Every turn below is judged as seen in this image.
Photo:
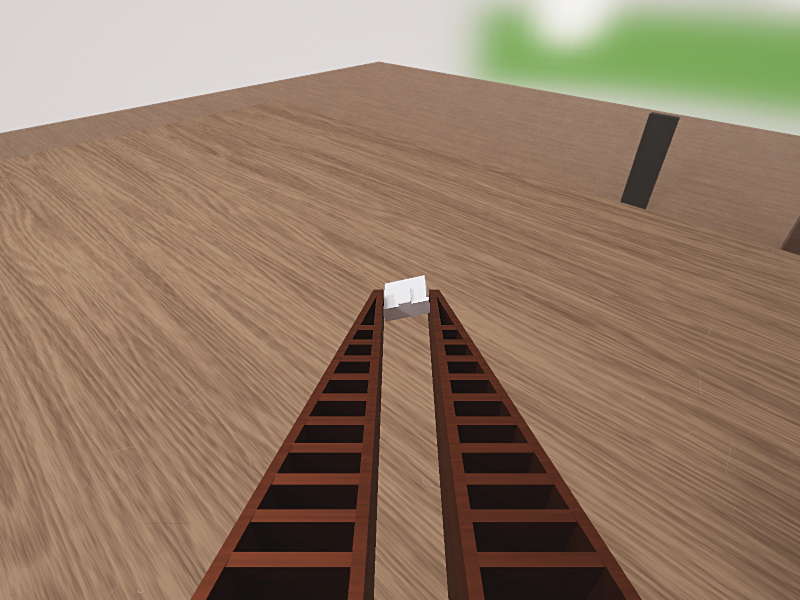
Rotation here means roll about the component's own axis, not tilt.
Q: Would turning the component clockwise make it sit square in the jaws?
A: yes
